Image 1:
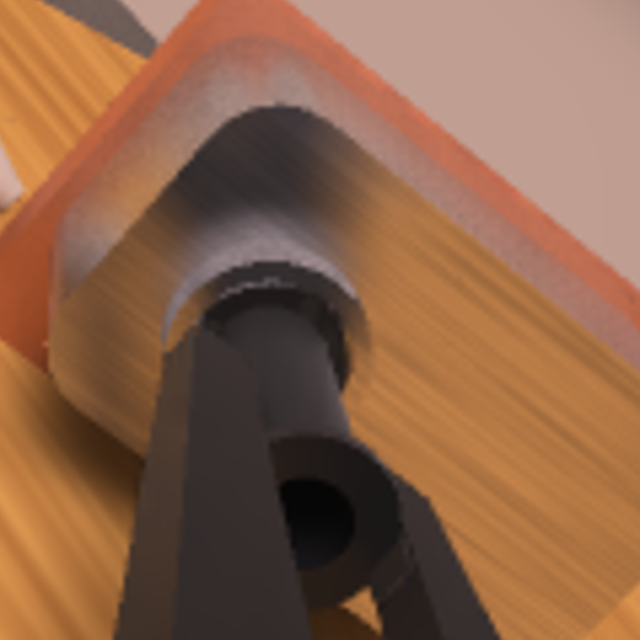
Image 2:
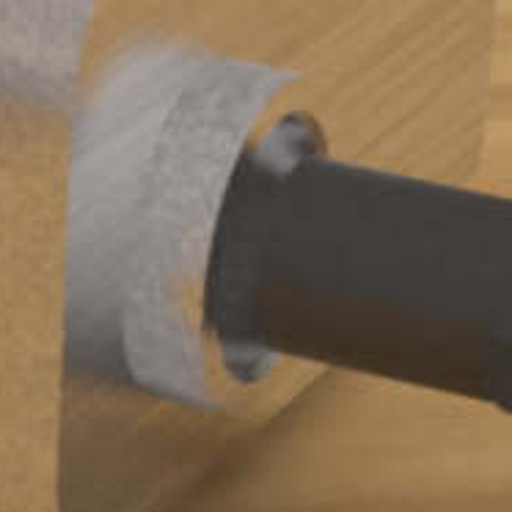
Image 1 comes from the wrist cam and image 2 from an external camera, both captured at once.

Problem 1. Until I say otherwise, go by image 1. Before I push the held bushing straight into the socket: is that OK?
Yes. It's lined up and straight, so push it straight in.
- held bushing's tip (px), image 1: (267, 362)
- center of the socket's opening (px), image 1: (268, 359)
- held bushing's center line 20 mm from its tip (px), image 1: (287, 453)
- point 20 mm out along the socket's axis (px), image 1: (288, 449)
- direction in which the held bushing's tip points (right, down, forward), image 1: [-0.04, -0.31, 0.95]
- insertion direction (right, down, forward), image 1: [-0.04, -0.31, 0.95]
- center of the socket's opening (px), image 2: (274, 247)
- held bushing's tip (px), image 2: (293, 254)
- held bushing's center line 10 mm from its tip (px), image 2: (455, 291)
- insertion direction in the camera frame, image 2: [-0.91, -0.25, 0.33]
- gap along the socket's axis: 1 mm
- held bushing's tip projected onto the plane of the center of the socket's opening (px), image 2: (272, 249)
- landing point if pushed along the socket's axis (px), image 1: (266, 356)
